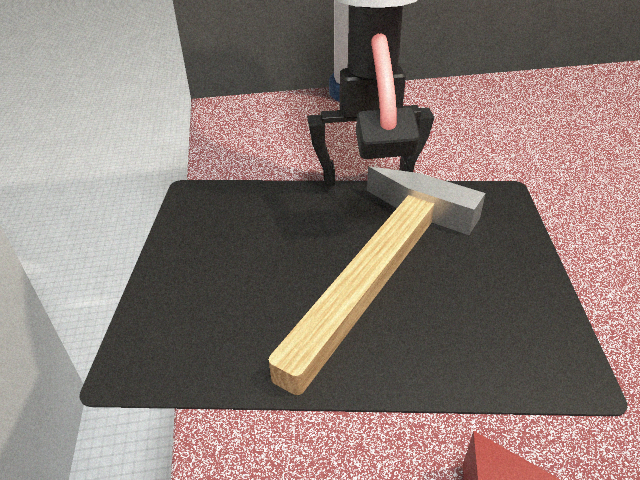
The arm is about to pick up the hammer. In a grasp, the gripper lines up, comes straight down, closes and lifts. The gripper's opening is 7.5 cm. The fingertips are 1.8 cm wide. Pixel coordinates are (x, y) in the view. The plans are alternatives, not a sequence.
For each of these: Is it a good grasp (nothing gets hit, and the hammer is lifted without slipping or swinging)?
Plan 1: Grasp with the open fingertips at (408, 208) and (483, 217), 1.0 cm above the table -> No.
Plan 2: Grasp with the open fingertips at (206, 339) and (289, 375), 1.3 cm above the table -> No.
